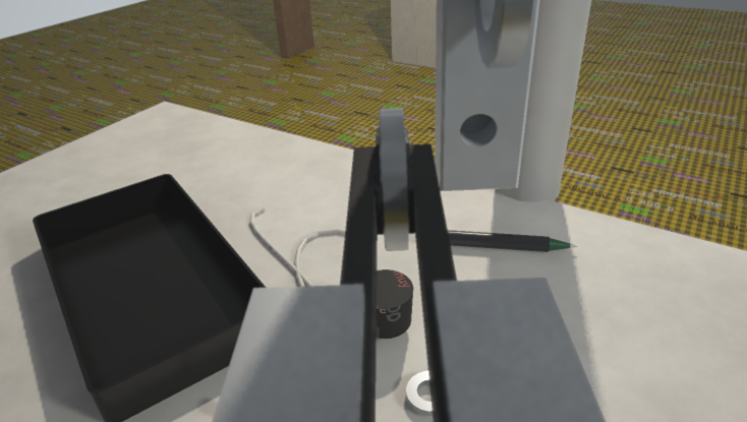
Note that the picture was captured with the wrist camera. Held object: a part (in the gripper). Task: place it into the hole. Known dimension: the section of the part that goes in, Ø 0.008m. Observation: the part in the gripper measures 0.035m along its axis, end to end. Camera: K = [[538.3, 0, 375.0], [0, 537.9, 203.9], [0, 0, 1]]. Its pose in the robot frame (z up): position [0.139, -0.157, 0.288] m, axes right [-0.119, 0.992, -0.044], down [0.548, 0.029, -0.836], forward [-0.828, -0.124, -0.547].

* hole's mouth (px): (478, 130)
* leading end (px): (391, 133)
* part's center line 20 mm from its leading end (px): (393, 178)
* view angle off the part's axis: 28°
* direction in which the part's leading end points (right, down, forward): [0.00, -0.58, 0.81]
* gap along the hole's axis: 0.1 mm
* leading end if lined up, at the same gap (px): (478, 130)
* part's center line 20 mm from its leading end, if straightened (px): (393, 178)
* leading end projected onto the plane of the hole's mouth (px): (391, 133)
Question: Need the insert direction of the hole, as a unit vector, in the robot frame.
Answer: [-0.99, -0.11, 0.04]
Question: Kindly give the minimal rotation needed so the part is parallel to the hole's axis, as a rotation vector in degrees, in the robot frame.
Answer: [0, 0, 0]
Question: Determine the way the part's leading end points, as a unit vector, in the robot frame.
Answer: [-0.99, -0.11, 0.04]
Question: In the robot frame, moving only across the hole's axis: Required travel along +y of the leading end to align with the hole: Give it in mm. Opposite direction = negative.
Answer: 20.7
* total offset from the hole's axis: 20.8 mm
